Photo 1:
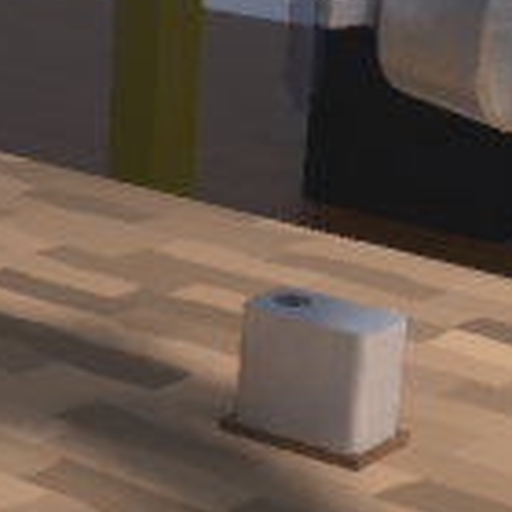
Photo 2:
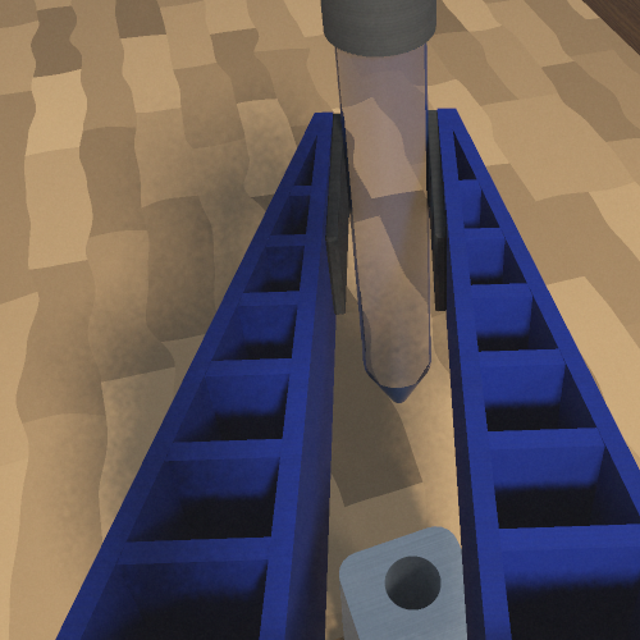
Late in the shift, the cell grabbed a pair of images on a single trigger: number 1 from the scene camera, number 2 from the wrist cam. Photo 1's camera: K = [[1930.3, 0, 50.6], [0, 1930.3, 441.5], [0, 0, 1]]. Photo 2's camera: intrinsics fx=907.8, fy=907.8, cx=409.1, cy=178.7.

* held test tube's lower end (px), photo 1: [298, 110]
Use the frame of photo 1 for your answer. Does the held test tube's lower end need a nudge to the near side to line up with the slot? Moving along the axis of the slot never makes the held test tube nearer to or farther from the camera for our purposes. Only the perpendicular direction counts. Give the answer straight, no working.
no
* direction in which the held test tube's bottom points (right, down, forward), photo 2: [0.02, 0.76, 0.65]
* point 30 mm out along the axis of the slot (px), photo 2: [413, 510]
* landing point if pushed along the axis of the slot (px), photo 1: [284, 301]
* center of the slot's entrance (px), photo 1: [291, 300]
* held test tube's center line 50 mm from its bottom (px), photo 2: [389, 209]
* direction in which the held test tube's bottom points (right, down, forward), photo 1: [-0.04, 0.90, 0.44]
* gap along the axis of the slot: 68 mm
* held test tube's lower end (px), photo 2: [399, 396]
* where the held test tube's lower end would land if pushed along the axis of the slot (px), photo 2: [399, 581]
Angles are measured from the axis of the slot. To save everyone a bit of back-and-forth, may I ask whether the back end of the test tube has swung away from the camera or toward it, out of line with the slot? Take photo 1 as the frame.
Toward
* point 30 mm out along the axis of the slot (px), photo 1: [298, 218]
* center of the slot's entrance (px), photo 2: [412, 582]
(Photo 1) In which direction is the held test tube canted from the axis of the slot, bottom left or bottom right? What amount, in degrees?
left, 1 degree
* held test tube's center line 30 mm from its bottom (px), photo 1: [307, 22]
